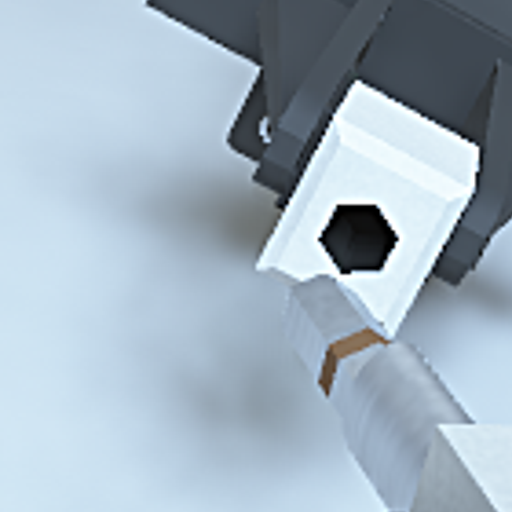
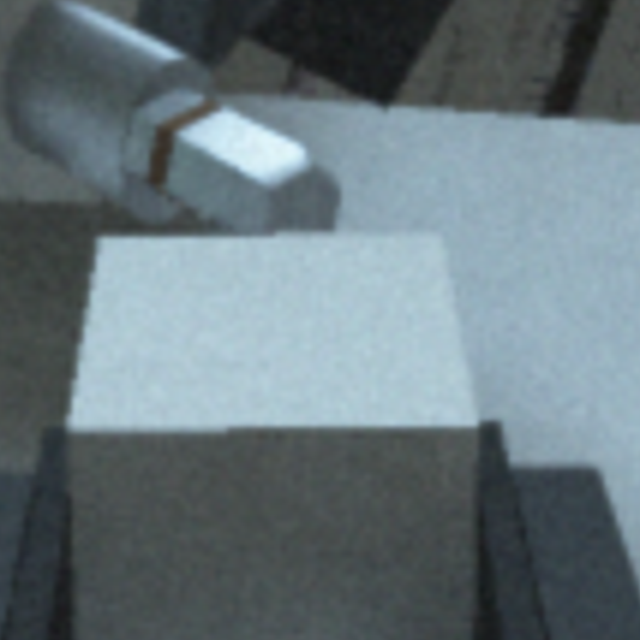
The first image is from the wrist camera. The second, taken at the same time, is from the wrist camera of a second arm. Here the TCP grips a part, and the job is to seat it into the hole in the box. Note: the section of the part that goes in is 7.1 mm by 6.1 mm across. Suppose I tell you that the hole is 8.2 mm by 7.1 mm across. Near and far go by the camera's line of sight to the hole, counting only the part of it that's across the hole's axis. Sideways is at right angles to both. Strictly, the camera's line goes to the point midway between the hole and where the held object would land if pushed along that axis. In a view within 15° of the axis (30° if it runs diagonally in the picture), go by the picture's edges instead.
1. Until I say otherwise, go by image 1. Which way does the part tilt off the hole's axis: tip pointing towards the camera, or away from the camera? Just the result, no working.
towards
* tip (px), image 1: (313, 302)
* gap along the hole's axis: 26.4 mm
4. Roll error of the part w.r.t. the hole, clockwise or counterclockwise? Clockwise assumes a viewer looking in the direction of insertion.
counterclockwise
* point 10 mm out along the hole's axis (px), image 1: (348, 266)
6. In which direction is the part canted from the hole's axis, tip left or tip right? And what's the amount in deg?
left, 30°
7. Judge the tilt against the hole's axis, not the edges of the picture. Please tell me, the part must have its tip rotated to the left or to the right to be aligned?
To the right.
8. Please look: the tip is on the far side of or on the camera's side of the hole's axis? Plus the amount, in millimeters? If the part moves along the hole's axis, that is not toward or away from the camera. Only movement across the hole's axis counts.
camera's side, 0.8 mm
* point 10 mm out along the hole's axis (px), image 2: (273, 332)
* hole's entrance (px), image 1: (358, 239)
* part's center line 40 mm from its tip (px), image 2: (5, 50)
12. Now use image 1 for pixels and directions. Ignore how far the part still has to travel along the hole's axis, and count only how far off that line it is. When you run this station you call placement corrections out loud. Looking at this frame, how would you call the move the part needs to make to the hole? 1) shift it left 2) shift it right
2
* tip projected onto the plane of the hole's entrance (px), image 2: (310, 398)
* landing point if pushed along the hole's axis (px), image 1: (346, 225)
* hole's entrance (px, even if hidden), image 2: (274, 411)
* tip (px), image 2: (302, 213)
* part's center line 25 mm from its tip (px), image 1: (429, 465)
